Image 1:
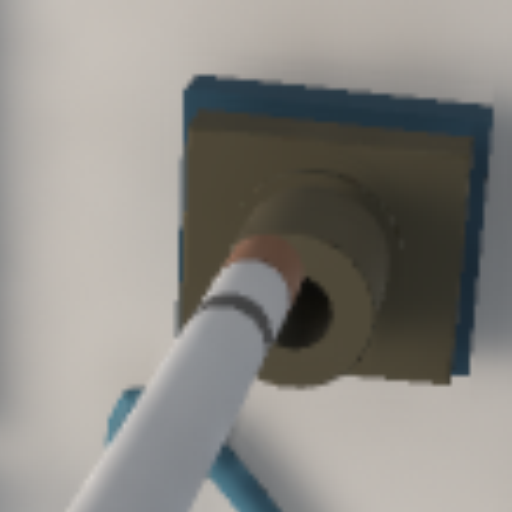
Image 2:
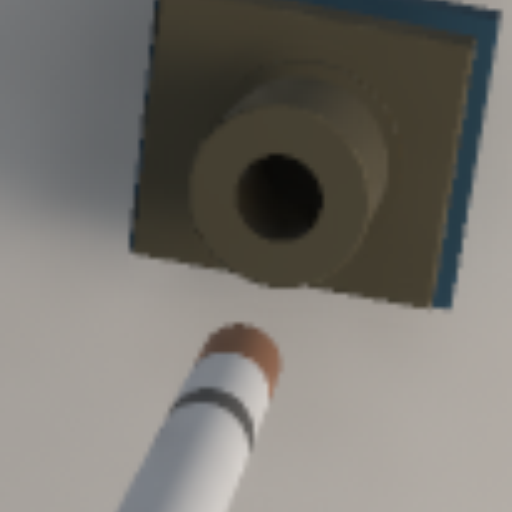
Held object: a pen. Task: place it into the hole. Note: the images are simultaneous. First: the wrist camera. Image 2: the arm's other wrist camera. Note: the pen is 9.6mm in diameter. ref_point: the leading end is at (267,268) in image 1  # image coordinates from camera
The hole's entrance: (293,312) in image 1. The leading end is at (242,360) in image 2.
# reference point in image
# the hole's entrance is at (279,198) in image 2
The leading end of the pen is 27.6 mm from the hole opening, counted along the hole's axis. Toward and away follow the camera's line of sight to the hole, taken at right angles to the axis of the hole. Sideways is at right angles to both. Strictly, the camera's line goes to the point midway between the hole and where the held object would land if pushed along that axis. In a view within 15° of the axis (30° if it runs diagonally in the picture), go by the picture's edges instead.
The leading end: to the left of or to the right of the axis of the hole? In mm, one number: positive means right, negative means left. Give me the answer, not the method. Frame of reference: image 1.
-5.5

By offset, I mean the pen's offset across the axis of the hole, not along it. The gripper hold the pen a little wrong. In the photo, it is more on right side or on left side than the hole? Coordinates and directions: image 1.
Left side

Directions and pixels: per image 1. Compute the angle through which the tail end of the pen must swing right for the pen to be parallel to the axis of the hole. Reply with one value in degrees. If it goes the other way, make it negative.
1

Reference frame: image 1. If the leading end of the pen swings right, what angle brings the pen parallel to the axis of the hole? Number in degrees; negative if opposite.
-1

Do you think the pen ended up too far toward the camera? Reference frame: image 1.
Yes

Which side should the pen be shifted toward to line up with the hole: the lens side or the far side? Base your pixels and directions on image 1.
the far side
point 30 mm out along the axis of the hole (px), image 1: (266,380)
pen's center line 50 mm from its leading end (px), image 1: (197,392)
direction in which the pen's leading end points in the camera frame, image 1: [0.01, -0.38, 0.92]
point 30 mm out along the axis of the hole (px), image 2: (246,246)
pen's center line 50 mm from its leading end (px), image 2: (180,495)
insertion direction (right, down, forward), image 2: [-0.01, -0.39, 0.92]
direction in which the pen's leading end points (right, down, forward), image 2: [-0.03, -0.41, 0.91]
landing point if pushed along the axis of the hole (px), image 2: (271,307)
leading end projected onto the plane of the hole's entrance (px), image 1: (291,214)
